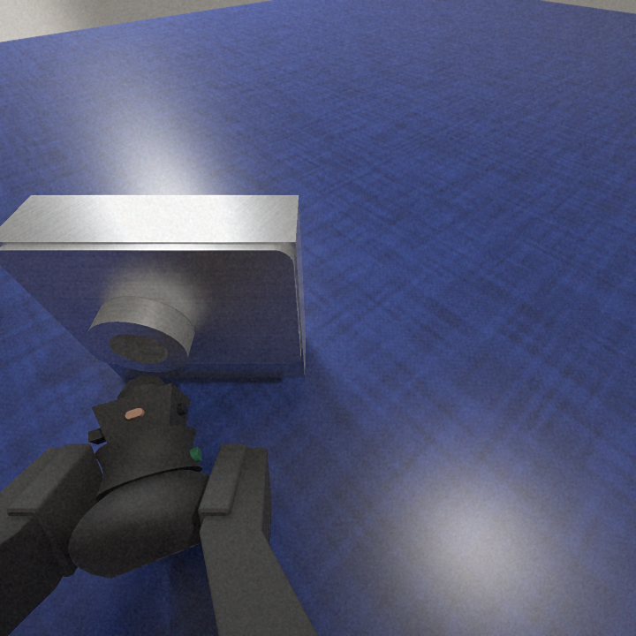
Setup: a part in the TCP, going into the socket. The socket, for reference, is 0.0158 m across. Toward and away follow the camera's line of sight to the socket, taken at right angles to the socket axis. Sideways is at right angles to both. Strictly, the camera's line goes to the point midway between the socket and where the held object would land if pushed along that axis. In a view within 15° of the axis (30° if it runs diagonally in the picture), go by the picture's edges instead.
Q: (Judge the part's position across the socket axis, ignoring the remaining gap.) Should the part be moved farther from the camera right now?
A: No

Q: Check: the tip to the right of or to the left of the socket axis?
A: Right

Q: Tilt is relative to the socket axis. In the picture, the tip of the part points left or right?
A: left
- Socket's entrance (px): (139, 349)
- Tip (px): (143, 382)
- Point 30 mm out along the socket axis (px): (95, 458)
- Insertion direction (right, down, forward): [0.00, -0.79, 0.62]
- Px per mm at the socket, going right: 3.8
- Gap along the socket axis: 6.8 mm
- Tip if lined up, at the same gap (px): (130, 370)
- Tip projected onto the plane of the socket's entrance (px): (151, 362)
